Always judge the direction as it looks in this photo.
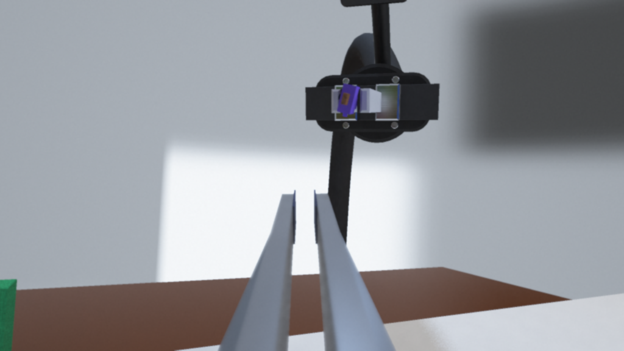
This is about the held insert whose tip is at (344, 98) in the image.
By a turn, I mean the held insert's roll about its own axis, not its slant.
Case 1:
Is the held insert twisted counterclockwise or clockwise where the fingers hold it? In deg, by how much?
14 degrees clockwise

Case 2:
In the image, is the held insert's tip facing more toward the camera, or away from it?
toward
